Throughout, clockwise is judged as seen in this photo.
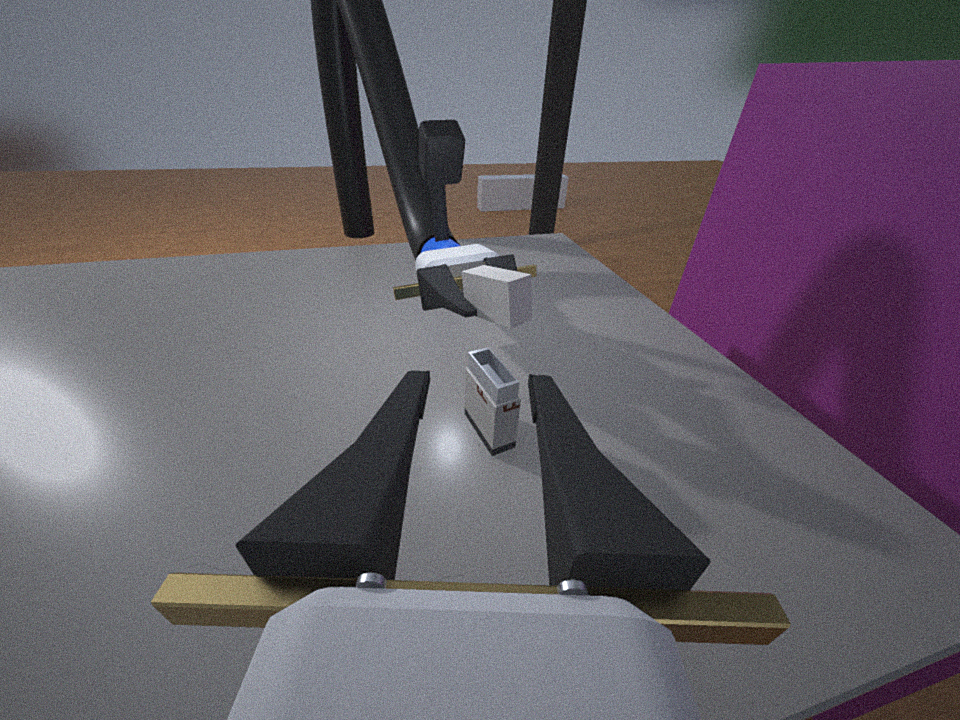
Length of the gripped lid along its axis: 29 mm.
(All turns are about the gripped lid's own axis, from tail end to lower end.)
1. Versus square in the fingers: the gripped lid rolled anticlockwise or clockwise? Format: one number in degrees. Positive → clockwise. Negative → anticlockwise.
-23

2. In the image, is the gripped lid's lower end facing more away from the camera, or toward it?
Away
